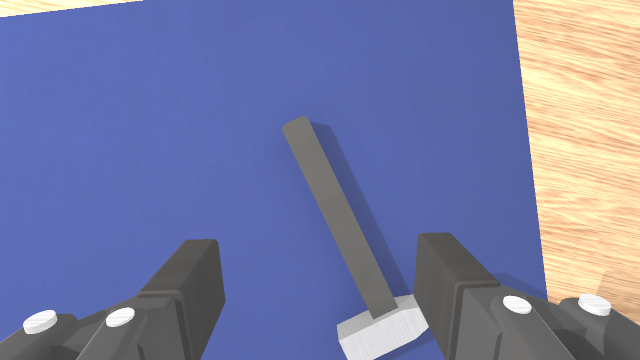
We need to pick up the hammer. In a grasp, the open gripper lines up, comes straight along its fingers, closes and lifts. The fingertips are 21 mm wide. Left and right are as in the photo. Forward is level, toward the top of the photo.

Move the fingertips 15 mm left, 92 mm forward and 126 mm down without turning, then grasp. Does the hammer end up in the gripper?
No.

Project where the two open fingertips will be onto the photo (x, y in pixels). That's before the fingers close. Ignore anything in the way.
(256, 92) and (339, 90)
